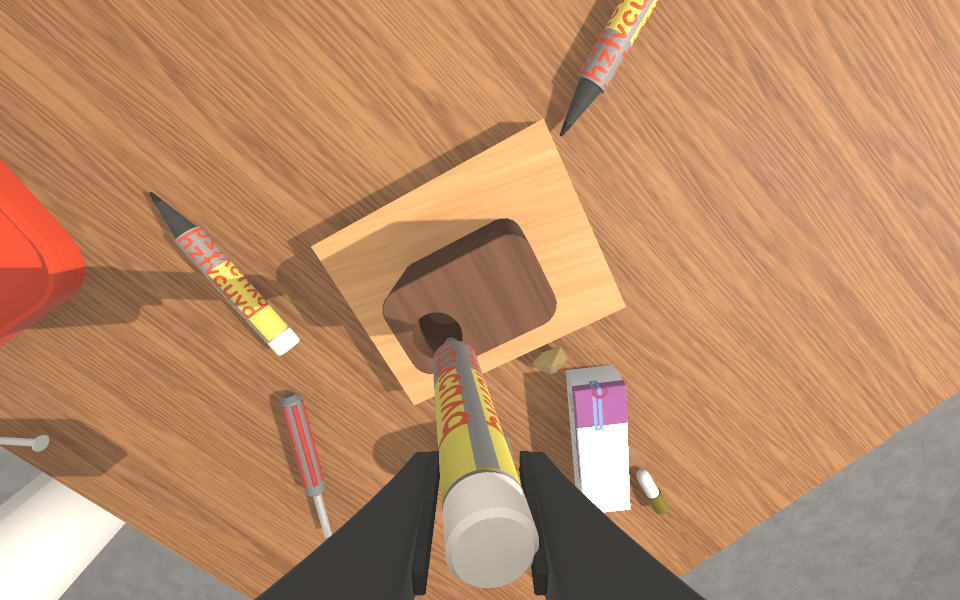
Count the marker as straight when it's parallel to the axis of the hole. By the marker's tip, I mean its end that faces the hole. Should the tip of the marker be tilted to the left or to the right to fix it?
The tip should be tilted to the right.

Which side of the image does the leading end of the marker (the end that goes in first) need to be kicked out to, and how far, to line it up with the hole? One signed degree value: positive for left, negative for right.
-6°

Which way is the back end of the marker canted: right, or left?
It's canted right.

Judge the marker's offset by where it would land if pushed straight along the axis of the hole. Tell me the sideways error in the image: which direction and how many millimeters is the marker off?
Right, 5 mm

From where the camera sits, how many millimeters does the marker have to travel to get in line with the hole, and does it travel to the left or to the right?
5 mm, to the left

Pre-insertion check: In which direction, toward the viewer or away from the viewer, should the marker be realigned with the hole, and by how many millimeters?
Away from the viewer, 6 mm

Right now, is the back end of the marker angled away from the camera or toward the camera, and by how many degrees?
Toward the camera, 7 degrees

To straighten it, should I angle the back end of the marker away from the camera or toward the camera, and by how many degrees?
Away from the camera, 7 degrees

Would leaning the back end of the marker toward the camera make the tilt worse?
Yes
